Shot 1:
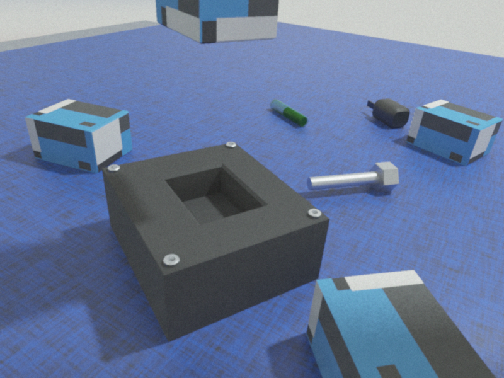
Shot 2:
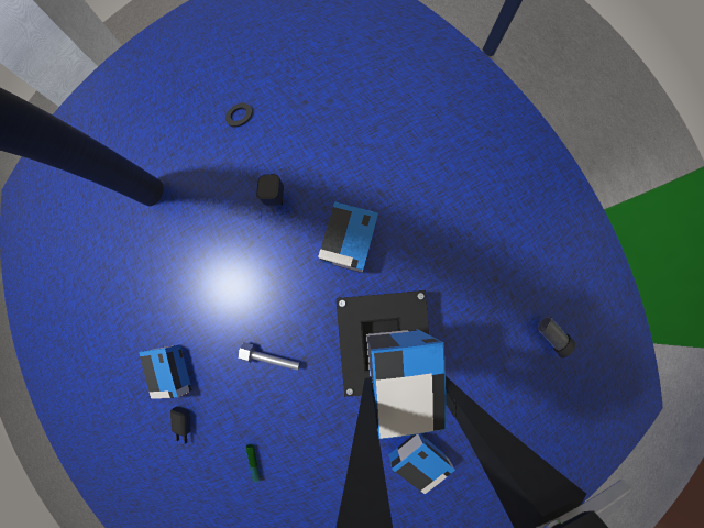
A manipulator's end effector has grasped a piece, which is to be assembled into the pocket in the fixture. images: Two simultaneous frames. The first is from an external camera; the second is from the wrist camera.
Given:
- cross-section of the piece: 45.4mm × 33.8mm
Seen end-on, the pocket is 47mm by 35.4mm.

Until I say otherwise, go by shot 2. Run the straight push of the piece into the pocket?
Yes. It's lined up and straight, so guide it straight in.
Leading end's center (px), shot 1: (213, 31)
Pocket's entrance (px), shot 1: (212, 190)
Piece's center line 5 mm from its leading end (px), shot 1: (213, 18)
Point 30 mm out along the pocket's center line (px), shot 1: (212, 138)
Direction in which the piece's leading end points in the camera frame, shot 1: [-0.05, 0.86, 0.52]
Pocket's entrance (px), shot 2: (382, 345)
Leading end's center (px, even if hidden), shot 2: (394, 364)
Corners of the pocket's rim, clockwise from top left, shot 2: (362, 322), (399, 318), (403, 367), (366, 371)
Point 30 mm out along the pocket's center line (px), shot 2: (386, 351)
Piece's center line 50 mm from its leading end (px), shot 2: (408, 388)
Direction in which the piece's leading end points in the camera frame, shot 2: [0.01, 0.11, 0.99]
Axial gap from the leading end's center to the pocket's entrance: 80 mm
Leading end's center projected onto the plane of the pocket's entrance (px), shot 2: (382, 345)
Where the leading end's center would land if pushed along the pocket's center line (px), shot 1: (212, 190)

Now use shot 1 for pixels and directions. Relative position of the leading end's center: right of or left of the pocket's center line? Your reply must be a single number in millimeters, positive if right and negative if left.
0
